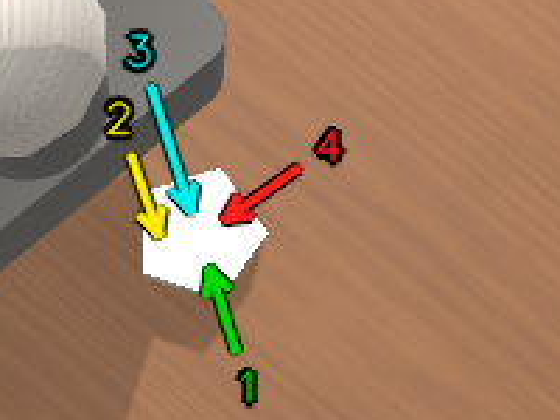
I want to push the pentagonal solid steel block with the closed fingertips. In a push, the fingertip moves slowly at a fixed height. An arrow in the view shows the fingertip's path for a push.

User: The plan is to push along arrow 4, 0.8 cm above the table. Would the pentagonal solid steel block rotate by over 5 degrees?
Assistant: No.

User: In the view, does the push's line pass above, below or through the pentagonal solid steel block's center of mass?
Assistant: Through it

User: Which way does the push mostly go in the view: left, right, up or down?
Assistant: left
